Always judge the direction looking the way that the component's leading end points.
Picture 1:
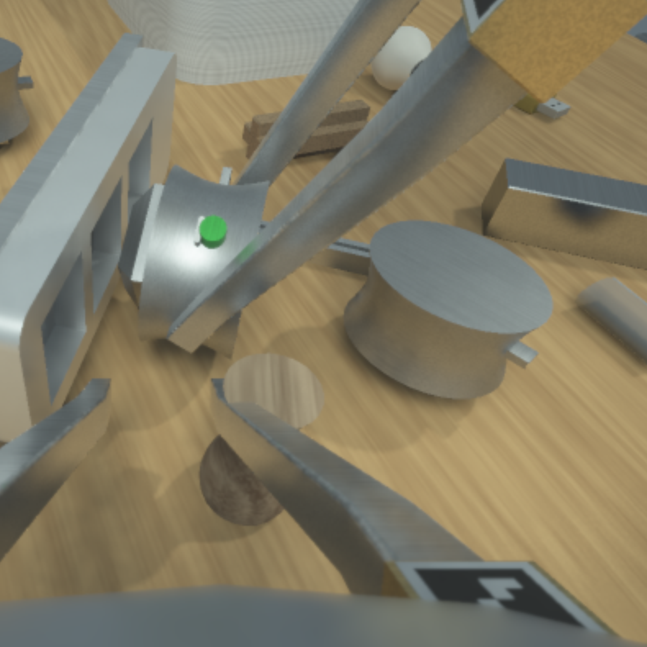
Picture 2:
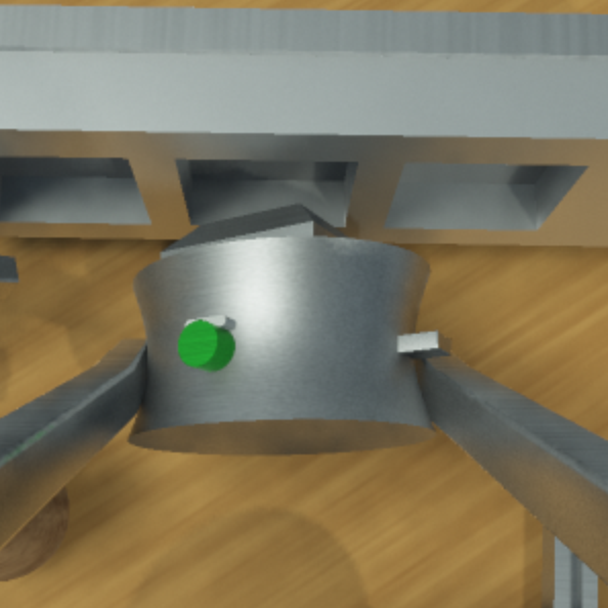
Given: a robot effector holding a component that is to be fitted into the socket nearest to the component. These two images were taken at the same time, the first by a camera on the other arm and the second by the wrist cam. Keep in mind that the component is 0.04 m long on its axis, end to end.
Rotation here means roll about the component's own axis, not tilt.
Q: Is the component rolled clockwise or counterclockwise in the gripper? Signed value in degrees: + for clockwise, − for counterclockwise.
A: -30
